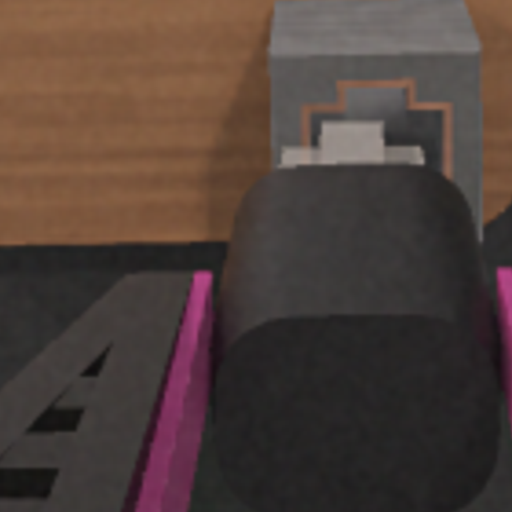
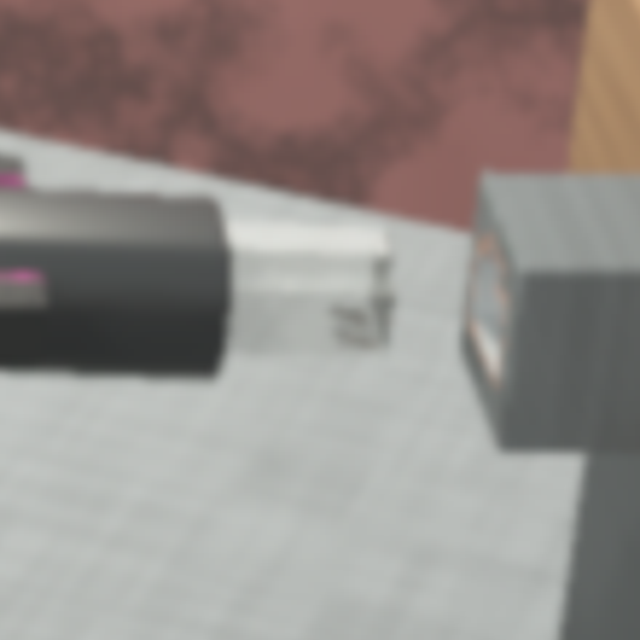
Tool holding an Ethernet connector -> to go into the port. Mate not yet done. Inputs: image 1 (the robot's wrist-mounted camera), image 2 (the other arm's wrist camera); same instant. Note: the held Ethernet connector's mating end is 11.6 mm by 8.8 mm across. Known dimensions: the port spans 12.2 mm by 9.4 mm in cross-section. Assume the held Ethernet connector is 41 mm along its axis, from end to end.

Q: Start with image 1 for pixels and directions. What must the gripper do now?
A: Shift the Ethernet connector 2 mm right. Then guide it straight in.
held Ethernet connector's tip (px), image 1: (352, 184)
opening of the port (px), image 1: (377, 149)
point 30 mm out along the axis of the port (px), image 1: (392, 290)
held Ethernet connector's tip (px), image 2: (382, 296)
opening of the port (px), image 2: (487, 311)
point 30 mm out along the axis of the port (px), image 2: (158, 308)
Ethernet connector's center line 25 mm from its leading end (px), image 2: (108, 283)
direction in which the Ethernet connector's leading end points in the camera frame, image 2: [0.99, 0.04, 0.10]
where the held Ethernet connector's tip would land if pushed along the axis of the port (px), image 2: (483, 297)
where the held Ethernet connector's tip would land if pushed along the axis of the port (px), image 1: (350, 148)
